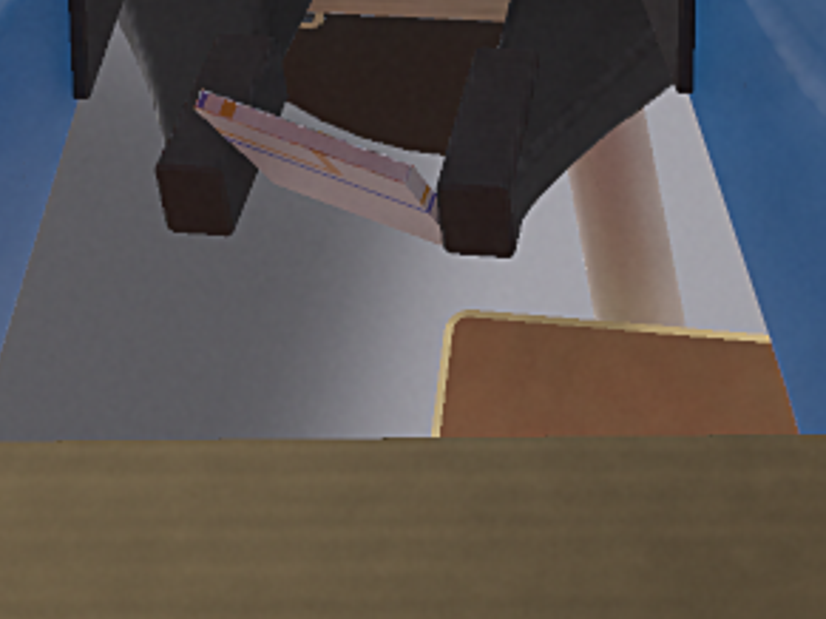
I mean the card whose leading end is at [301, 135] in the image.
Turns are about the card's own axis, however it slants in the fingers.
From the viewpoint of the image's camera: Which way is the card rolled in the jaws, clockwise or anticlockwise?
clockwise
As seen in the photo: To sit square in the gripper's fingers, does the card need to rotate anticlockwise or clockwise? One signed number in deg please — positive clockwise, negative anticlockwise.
-15
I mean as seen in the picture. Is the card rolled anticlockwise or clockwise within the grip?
clockwise
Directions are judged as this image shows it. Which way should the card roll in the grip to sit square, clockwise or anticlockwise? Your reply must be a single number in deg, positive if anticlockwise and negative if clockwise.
15
